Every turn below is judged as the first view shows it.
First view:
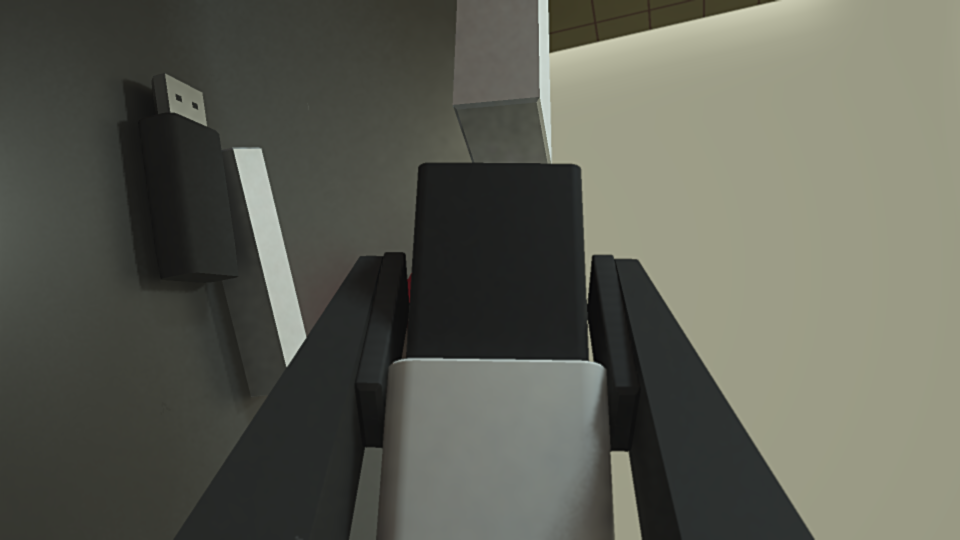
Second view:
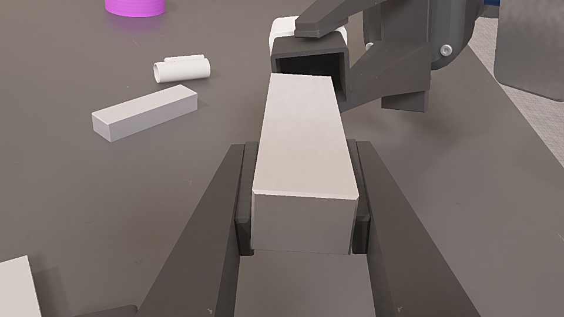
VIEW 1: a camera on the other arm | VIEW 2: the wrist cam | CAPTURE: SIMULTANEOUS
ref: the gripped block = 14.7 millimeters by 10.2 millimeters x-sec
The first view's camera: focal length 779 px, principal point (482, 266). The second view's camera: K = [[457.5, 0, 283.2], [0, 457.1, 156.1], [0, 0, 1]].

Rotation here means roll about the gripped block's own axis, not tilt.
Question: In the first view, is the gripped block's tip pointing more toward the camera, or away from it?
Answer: Toward
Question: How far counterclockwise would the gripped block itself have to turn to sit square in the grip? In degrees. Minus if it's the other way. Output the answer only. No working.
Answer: -5
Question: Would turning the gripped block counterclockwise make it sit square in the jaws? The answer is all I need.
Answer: No
